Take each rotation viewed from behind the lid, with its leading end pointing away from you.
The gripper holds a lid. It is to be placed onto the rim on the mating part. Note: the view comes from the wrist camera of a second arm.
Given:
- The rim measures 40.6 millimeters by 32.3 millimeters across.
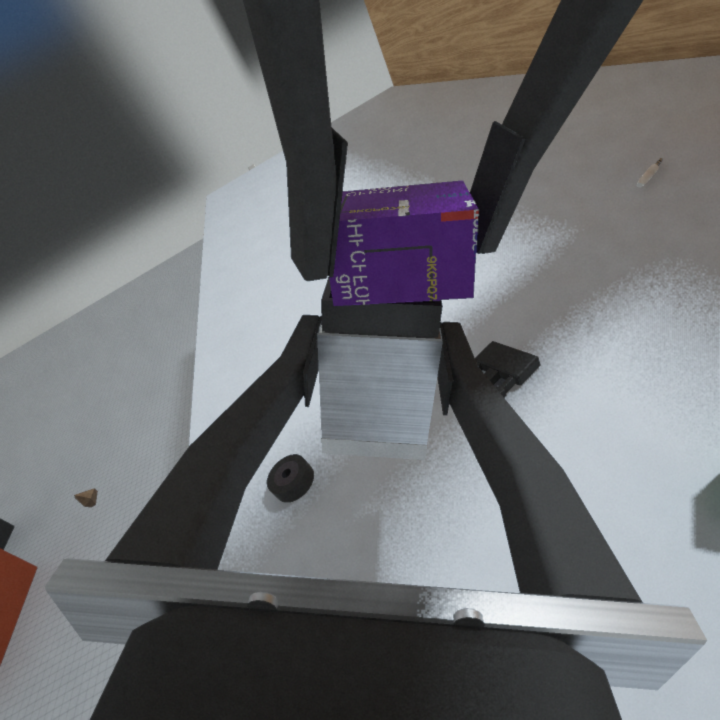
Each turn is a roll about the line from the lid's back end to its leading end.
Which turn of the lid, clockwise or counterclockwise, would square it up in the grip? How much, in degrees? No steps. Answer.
counterclockwise, 31°
